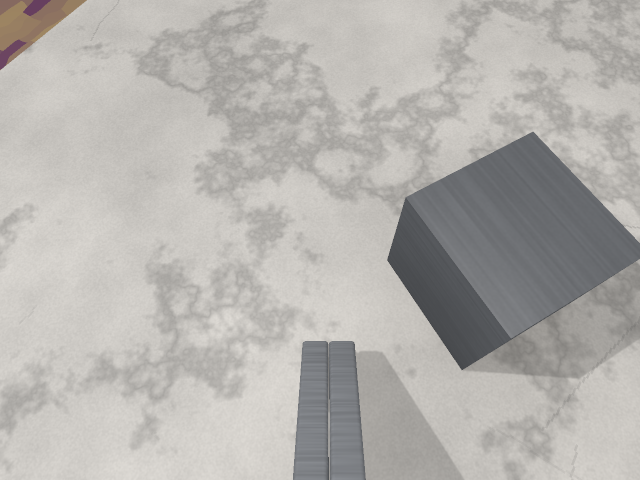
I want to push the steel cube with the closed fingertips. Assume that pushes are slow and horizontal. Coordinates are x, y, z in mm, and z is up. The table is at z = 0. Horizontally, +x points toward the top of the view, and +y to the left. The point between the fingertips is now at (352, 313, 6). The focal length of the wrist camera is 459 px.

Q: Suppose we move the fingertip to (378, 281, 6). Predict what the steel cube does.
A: It slides, and turns clockwise by about 15° (seen from above).

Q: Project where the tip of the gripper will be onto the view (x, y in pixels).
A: (427, 273)
